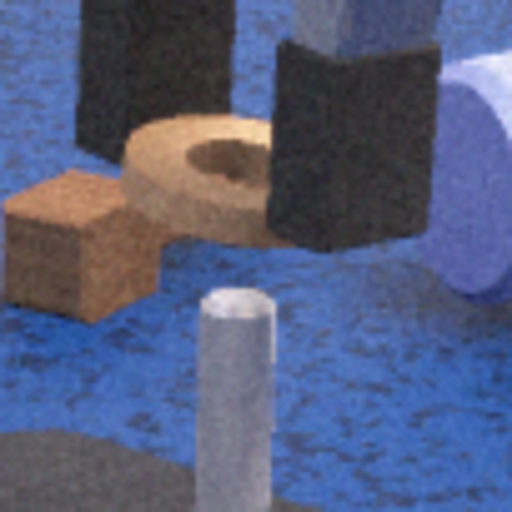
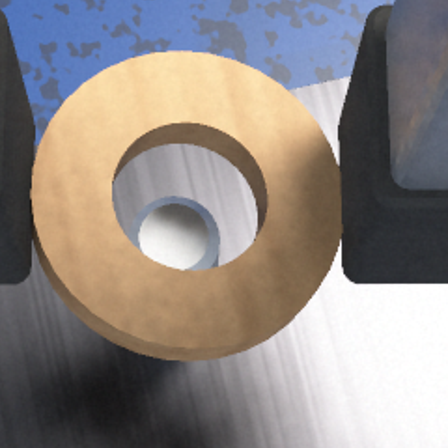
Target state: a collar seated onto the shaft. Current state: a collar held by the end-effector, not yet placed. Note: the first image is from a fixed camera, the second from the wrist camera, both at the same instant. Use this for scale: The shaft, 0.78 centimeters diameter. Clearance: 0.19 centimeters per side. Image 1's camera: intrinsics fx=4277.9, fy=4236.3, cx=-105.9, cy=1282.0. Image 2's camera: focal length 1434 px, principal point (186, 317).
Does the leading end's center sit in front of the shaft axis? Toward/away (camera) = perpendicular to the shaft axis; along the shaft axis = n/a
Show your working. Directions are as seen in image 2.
Image 2: leading end at (182, 214), shaft at (174, 237)
Image 1: leading end at (236, 201), shaft at (238, 297)
Let g be the gap along the axis, d the offset away from image 2's camera, and s the offset to the right in image 2
s ≈ 0.7 mm
In image 2 it looks 1.7 mm out along the axis: 0.28 g + 0.96 d - 0.01 s = 1.7
In image 1 it looks 9.4 mm out along the axis: 0.95 g + 0.2 d - 0.26 s = 9.4
Solving: g = 10.3 mm, d = -1.2 mm
Final answer: yes
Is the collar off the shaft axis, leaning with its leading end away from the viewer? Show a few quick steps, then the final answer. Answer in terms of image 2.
Leading end at (182, 214)
10 mm back along its center line: (202, 164)
If it were straight, that would be at (182, 172)
The difference has a component of 7.6 px away from the viewer
At about 13.63 px/mm, that's 7.6 / 13.63 = 0.6 mm
Its tail end leans asin(0.6 / 10) = 3° that way, so its leading end points toward the viewer
Final answer: no
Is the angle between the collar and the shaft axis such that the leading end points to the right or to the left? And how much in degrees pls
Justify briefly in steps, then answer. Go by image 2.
Leading end at (182, 214)
10 mm back along its center line: (202, 164)
If it were straight, that would be at (182, 172)
The difference has a component of 20.2 px to the right
At about 14.31 px/mm, that's 20.2 / 14.31 = 1.4 mm
Its tail end leans asin(1.4 / 10) = 8° that way, so its leading end points to the left
Final answer: left, 8 degrees
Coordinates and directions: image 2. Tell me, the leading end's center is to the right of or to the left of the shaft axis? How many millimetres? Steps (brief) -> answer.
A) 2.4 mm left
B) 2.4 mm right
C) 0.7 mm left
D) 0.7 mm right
Leading end at (182, 214), shaft at (174, 237)
Gap along the axis ≈ 10.3 mm
Pushed straight on, it lands at (183, 250)
Its miss has a component of 8.7 px to the right
Scale that way ≈ 11.95 px/mm
Offset = 8.7 / 11.95 = 0.7 mm
Final answer: D
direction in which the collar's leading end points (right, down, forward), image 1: [-0.11, 0.79, 0.60]
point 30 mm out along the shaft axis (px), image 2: (170, 106)
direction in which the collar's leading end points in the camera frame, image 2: [-0.14, 0.28, 0.95]
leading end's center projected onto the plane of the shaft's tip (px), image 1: (233, 301)
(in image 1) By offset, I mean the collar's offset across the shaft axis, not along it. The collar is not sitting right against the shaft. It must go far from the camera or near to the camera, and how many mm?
Far from the camera, by 1.3 mm.
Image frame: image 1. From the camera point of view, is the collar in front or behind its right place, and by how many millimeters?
In front, 1.3 mm
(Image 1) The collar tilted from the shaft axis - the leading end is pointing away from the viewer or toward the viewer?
away
